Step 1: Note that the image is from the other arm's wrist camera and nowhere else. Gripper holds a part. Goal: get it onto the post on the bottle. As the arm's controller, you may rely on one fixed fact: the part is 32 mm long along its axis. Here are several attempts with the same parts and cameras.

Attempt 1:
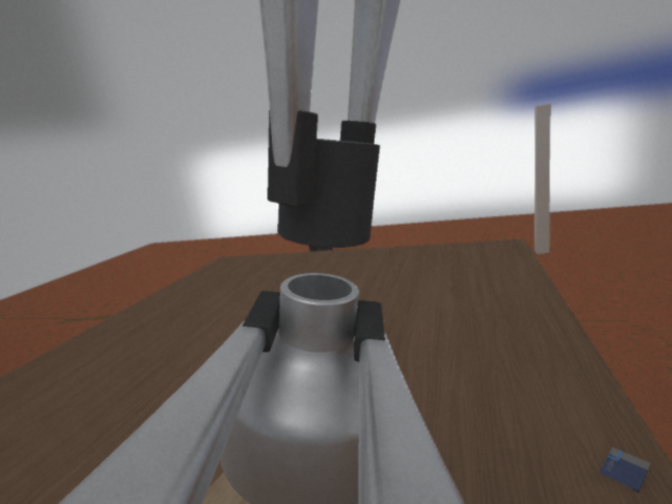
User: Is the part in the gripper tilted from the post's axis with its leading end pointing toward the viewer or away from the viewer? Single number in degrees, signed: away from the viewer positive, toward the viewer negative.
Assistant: 0
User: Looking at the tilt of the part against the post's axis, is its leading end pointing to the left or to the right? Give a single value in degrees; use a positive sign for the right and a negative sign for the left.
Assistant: 0
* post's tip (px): [320, 286]
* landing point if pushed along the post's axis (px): [320, 286]
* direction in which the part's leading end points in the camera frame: [-0.08, 0.95, 0.30]

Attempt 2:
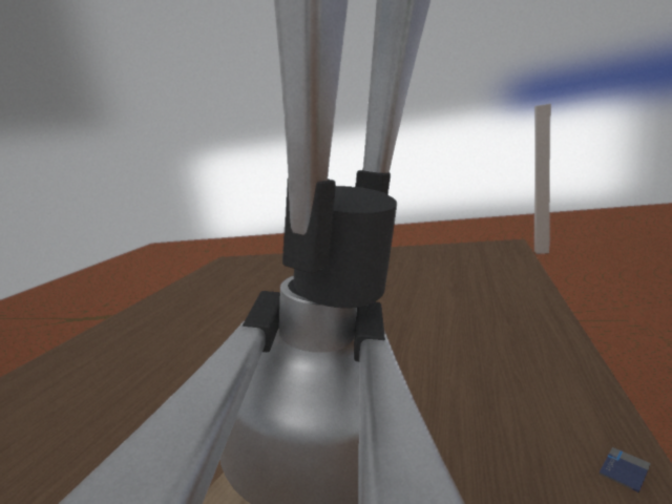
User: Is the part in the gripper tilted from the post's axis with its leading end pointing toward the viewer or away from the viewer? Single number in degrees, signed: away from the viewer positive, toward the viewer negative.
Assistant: +6
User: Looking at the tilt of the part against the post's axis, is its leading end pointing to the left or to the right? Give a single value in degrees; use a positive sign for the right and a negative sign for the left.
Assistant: 0
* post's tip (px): [320, 286]
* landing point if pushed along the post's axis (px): [338, 292]
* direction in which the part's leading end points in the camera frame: [-0.08, 0.91, 0.40]

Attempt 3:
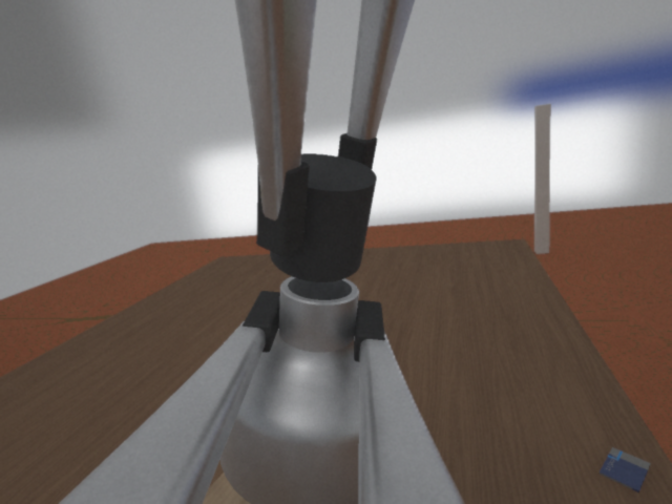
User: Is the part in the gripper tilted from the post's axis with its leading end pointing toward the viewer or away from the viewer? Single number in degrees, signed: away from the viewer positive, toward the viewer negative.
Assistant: +14
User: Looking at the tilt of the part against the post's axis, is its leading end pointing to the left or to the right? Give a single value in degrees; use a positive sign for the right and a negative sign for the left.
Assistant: -2
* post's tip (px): [320, 286]
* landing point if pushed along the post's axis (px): [313, 286]
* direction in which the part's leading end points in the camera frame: [-0.12, 0.84, 0.53]

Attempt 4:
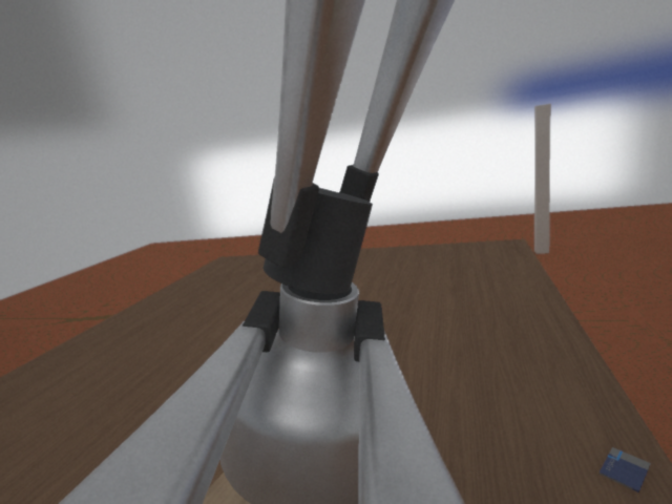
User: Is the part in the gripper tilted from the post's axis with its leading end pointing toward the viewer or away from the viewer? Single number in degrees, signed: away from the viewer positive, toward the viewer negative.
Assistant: -4
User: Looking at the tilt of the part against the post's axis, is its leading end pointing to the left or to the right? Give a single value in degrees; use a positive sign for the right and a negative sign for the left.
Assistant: -10
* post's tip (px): [320, 286]
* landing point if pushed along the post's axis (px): [306, 284]
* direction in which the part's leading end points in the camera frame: [-0.24, 0.95, 0.21]

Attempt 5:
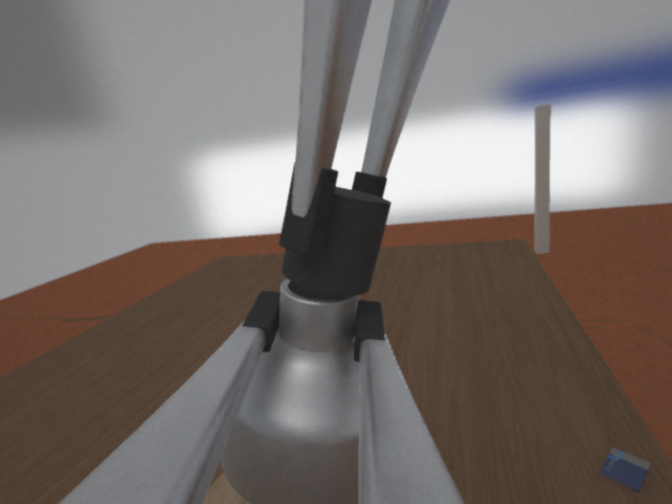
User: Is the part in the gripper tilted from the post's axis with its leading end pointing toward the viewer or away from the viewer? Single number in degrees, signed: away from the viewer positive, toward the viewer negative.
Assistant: -3
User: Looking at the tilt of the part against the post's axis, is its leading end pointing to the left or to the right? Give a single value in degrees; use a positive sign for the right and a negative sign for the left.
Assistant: -8
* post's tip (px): [320, 286]
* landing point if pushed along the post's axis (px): [325, 287]
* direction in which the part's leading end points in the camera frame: [-0.21, 0.94, 0.25]

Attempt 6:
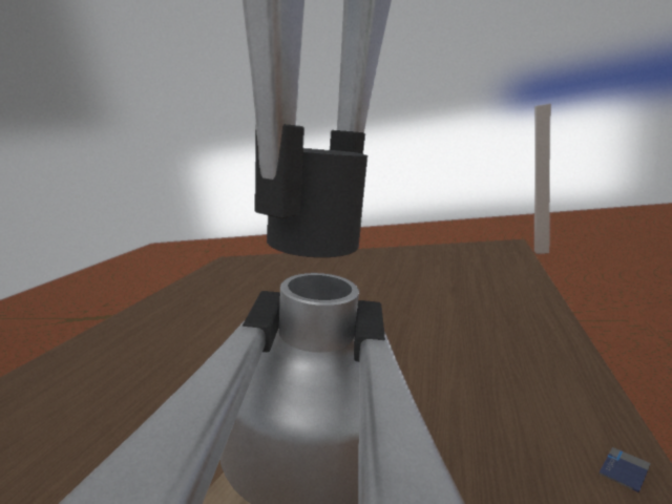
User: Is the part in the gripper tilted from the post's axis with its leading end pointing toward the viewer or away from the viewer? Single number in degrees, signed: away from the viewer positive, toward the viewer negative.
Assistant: 0
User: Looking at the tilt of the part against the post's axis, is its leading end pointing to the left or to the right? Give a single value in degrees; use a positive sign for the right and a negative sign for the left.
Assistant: 0
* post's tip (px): [320, 286]
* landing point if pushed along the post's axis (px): [310, 285]
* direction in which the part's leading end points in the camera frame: [-0.08, 0.95, 0.30]

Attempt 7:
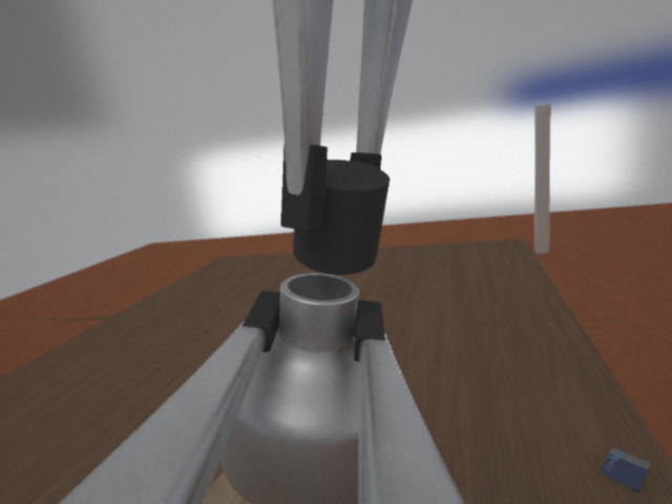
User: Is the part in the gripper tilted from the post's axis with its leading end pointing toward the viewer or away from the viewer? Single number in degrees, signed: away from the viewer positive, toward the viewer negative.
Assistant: +13
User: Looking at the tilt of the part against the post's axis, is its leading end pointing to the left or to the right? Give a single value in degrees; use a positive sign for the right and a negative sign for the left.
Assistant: -1
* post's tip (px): [320, 286]
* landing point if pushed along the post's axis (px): [332, 276]
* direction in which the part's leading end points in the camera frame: [-0.10, 0.86, 0.50]

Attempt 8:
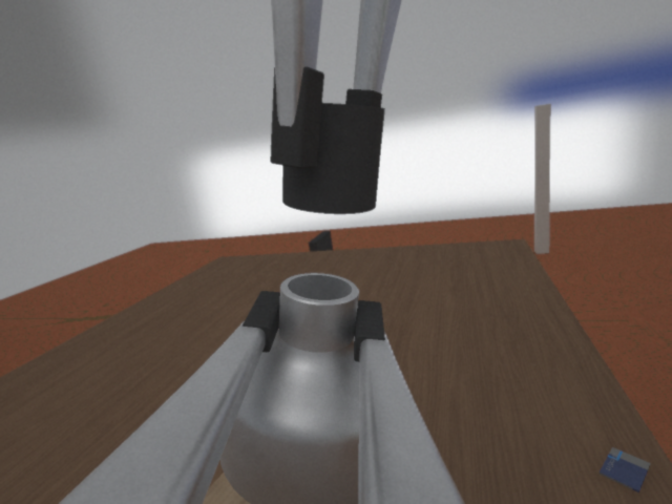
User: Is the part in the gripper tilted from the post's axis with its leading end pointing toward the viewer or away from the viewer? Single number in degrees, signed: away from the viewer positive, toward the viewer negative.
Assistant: +1
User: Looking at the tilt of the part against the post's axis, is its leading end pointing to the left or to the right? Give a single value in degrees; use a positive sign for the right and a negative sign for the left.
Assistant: +2
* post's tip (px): [320, 286]
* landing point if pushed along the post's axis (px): [323, 285]
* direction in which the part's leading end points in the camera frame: [-0.06, 0.94, 0.33]
